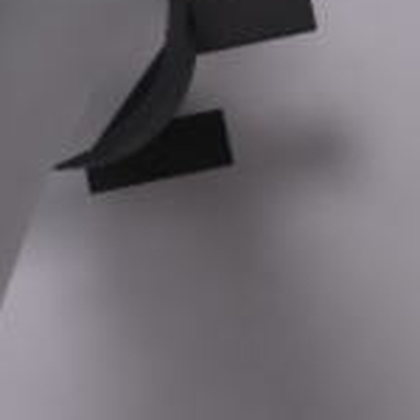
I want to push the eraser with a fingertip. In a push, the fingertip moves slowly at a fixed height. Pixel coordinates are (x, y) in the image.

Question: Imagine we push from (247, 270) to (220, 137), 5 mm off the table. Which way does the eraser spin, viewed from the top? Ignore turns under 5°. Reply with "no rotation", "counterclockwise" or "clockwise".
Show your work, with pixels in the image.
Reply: In the image, it goes mostly up.
The center of mass is at (158, 151).
The push's line passes right of the center of mass.
Pushing up, right of the center of mass, turns it counterclockwise.
Answer: counterclockwise
